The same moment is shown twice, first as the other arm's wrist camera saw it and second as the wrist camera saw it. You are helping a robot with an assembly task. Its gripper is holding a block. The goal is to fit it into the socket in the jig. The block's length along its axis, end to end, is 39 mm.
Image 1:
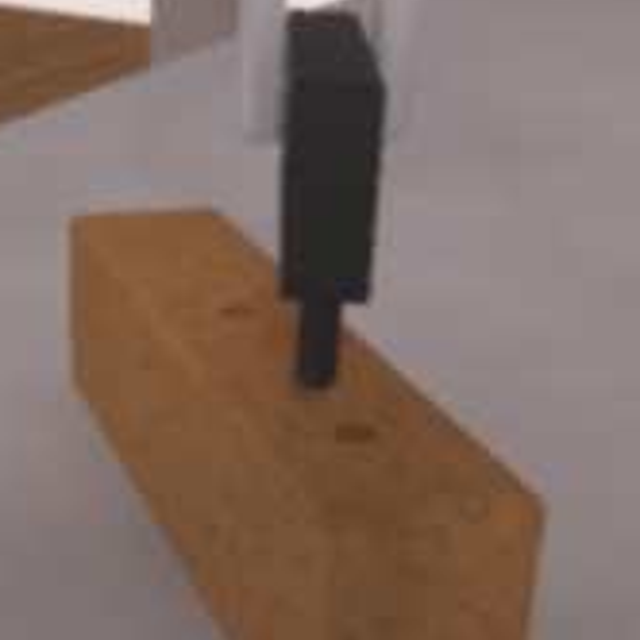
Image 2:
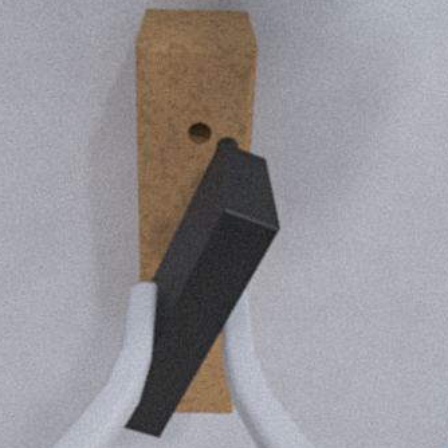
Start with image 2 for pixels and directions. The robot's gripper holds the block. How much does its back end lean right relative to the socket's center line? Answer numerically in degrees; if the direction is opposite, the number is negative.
0
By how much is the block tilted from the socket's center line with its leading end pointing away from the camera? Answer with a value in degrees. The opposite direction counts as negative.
0
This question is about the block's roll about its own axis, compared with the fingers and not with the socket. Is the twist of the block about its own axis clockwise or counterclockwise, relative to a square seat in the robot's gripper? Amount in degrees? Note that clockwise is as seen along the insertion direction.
Clockwise, 21°
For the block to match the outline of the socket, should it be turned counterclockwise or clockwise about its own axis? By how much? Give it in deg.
Counterclockwise, 21°
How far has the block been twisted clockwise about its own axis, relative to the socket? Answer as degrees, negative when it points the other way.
21
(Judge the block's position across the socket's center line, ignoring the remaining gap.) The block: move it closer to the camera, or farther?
Farther
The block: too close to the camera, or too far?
Too close
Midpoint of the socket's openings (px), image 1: (291, 366)
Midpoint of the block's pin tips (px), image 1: (312, 317)
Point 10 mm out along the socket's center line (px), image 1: (295, 301)
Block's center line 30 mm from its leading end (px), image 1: (325, 109)
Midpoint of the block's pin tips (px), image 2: (191, 218)
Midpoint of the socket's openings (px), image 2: (197, 208)
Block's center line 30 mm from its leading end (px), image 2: (189, 302)
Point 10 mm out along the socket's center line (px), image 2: (197, 230)
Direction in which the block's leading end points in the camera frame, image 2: [0.00, -0.42, 0.91]
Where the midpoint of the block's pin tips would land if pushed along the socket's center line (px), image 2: (191, 200)
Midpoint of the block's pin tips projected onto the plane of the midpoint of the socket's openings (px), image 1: (308, 372)
